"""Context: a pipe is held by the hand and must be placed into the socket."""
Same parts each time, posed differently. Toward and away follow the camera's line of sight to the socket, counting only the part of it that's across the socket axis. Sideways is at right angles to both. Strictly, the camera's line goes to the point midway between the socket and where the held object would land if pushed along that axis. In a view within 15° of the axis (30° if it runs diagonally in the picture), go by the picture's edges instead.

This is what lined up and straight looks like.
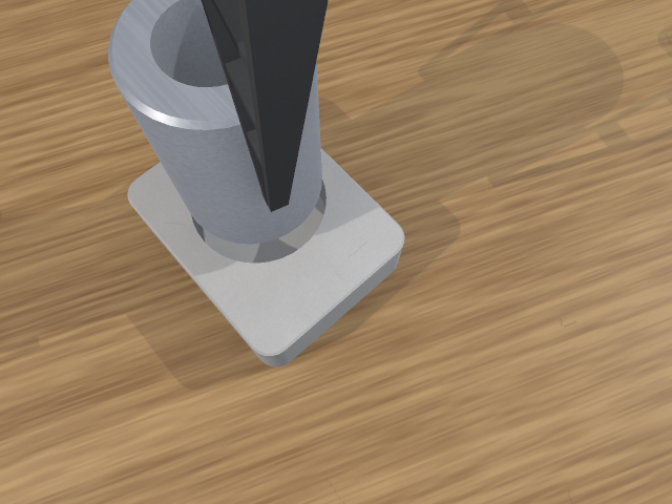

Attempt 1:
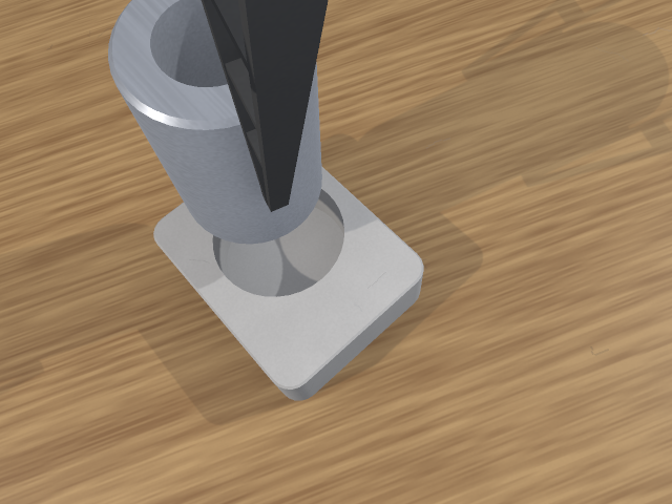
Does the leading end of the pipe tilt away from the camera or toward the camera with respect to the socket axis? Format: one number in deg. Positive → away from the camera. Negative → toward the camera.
5.2
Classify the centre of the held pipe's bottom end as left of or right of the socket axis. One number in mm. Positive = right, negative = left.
-0.9

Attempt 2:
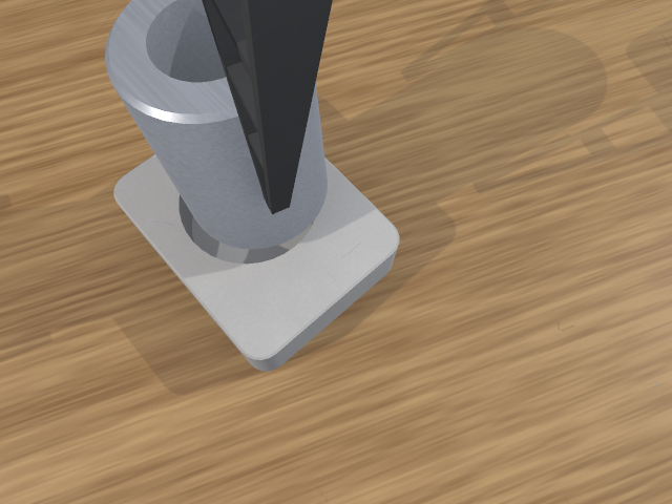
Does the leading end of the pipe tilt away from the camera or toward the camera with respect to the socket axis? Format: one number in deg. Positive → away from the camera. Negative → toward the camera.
-3.2
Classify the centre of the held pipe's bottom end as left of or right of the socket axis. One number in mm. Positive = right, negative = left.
3.4

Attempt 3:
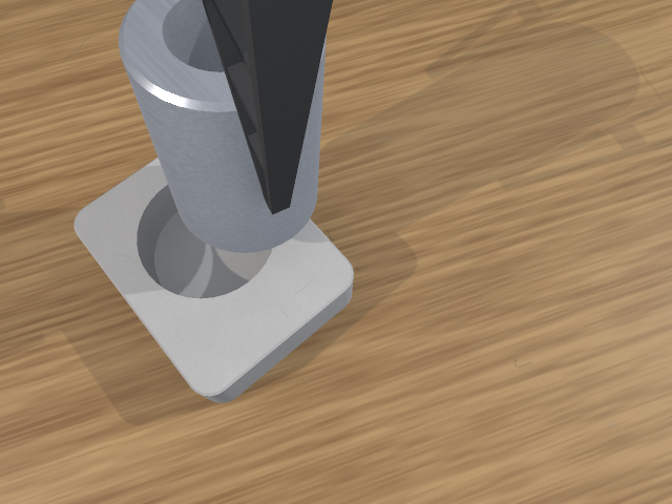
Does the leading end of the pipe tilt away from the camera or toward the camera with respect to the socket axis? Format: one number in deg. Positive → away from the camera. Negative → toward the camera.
-4.2
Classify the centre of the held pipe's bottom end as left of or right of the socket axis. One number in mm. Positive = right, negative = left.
15.5

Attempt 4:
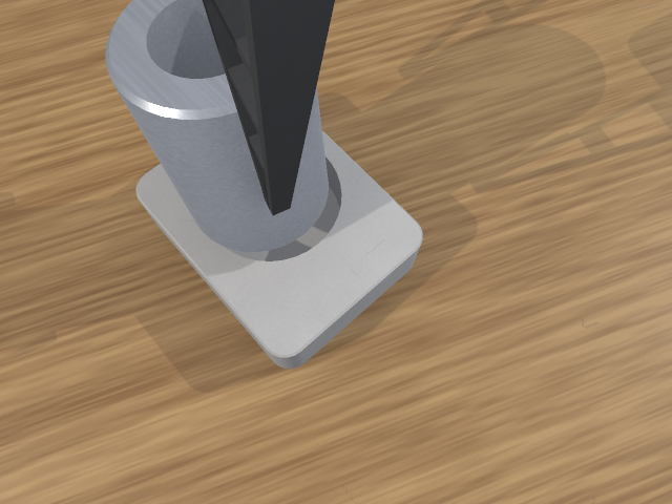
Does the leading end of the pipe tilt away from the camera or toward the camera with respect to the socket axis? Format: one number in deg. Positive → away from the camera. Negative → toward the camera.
-5.0
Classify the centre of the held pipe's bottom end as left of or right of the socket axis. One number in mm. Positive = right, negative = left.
-3.1

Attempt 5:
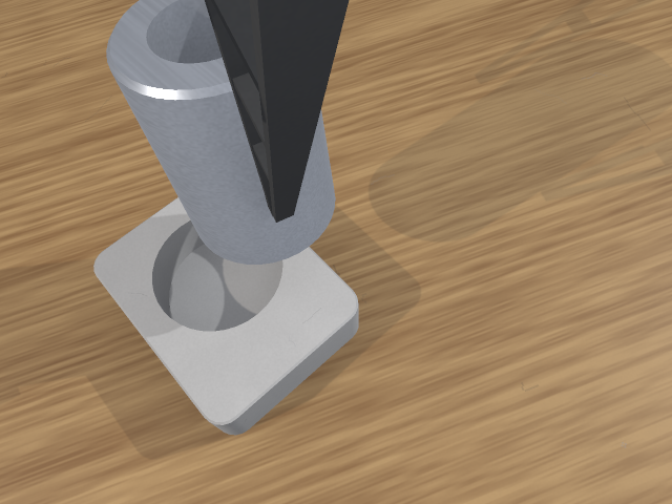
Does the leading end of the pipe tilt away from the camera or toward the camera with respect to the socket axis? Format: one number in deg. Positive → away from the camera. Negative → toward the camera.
-7.4
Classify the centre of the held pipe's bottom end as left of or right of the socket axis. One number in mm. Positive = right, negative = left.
20.2

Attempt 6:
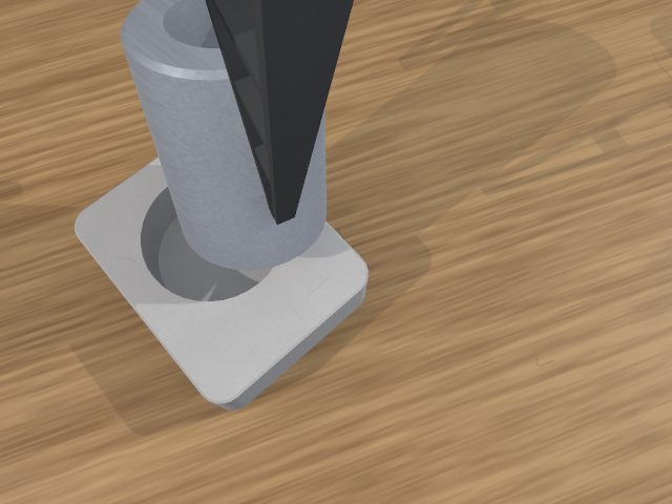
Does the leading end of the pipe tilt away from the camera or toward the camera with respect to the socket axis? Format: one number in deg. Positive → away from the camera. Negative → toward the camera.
-16.7
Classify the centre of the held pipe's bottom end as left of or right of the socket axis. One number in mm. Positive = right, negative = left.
12.6

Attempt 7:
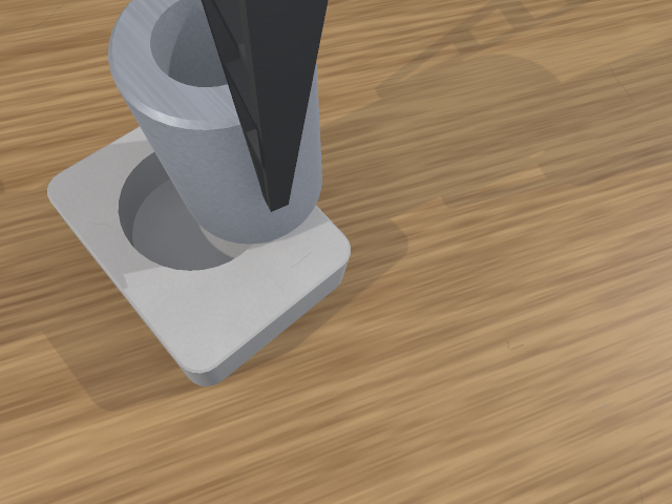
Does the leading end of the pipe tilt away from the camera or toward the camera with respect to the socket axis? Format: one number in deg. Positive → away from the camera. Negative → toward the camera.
1.6
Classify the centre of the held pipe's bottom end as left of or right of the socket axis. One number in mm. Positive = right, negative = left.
16.9
